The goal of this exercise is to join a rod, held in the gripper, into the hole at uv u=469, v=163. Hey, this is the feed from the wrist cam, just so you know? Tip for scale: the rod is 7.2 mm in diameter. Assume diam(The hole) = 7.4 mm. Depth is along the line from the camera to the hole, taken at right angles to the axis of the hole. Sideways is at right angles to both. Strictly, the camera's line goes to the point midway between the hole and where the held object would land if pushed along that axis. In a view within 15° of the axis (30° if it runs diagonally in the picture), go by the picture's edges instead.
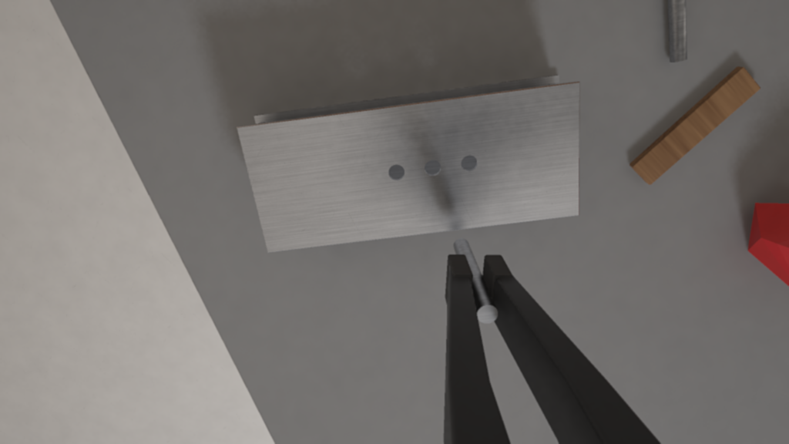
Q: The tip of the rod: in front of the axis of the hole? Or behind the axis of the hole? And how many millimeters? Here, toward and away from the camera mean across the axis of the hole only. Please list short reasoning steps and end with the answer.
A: Tip at [461, 245], hole at [469, 163]
Gap along the axis ≈ 9.8 mm
Pushed straight in, it lands at [458, 237]
Its miss has a component of 64.8 px away from the viewer
Scale that way ≈ 2.01 px/mm
Offset = 64.8 / 2.01 = 32.2 mm
So: Behind, 32.2 mm

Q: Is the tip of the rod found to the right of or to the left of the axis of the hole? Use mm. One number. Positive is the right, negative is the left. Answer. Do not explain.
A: -16.9

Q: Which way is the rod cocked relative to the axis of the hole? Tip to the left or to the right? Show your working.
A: Tip at [461, 245]
50 mm back along its center line: [481, 298]
If it were straight, that would be at [477, 301]
The difference has a component of 4.4 px to the right
At about 2.74 px/mm, that's 4.4 / 2.74 = 1.6 mm
Its tail end leans asin(1.6 / 50) = 2° that way, so its tip points to the left
So: Left

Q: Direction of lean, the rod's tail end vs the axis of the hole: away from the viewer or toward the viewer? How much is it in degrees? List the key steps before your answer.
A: If it were straight, the rod would be seen about 25° from end-on
It's seen about 24° from end-on
Its tail end leans 25 - 24 = 1° toward the viewer, so its tip points away from the viewer
So: Toward, 1°

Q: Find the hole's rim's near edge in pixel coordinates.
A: [466, 156]

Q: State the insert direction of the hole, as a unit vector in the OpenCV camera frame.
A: [0.00, -0.37, 0.93]

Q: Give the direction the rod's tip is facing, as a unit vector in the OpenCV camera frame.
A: [-0.02, -0.34, 0.94]

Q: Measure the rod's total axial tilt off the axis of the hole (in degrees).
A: 2°
